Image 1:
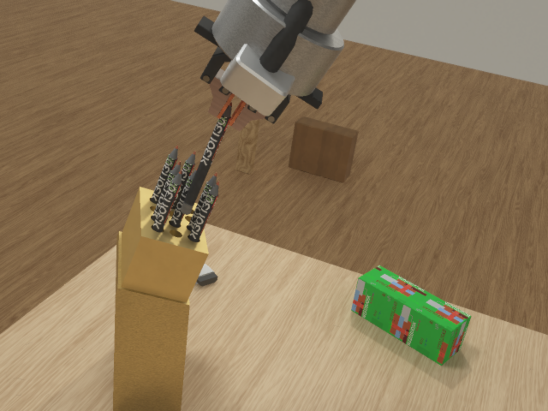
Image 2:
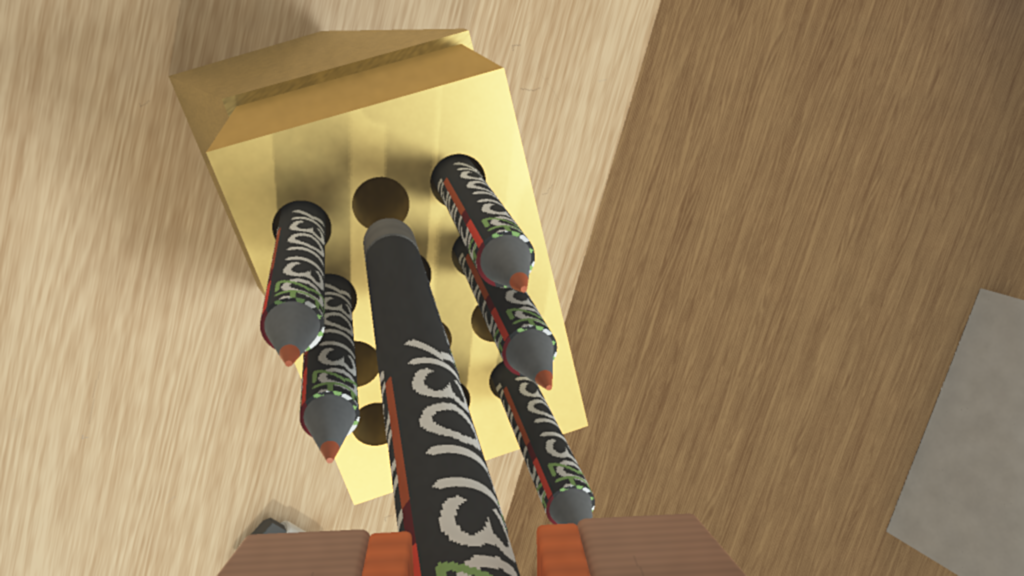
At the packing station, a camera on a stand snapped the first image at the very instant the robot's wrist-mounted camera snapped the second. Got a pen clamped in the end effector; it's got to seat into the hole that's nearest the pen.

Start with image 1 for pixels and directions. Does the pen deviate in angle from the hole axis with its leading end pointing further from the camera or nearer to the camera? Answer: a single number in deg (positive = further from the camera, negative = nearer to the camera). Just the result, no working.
-0.3
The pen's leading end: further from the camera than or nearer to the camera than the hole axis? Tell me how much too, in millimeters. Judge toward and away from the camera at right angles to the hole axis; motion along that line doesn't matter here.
further, 0.4 mm
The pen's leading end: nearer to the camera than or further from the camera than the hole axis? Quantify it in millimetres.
further, 0.4 mm
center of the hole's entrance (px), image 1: (175, 233)
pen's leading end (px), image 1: (184, 212)
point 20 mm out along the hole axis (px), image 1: (184, 212)
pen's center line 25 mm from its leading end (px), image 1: (196, 184)
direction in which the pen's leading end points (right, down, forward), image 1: [-0.40, 0.83, 0.38]
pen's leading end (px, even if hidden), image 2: (388, 240)
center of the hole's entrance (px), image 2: (381, 204)
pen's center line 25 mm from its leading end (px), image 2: (402, 303)
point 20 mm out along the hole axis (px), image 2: (388, 239)
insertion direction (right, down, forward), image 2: [-0.22, -0.38, 0.90]
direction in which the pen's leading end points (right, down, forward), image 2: [-0.22, -0.38, 0.90]
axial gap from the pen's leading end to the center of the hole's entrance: 19.5 mm
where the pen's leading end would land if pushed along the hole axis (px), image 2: (381, 206)
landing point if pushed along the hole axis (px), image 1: (176, 233)
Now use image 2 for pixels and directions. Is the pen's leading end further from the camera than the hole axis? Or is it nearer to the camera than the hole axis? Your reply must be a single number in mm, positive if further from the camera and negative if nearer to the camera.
+0.4
